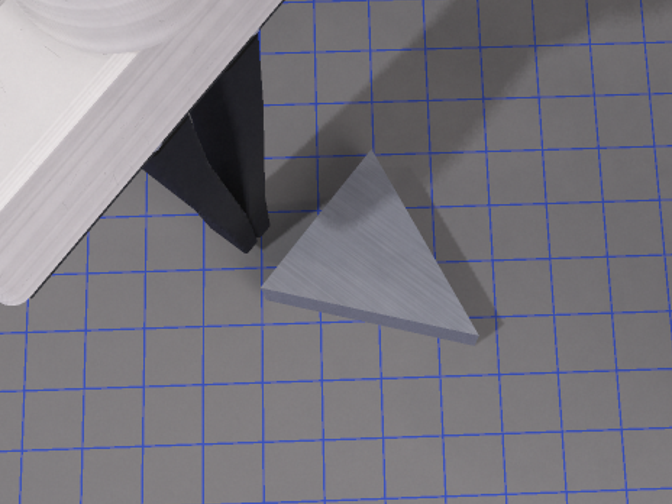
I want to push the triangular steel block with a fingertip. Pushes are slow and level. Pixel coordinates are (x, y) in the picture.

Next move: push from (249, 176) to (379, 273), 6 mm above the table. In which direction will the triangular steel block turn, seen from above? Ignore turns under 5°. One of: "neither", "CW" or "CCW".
neither
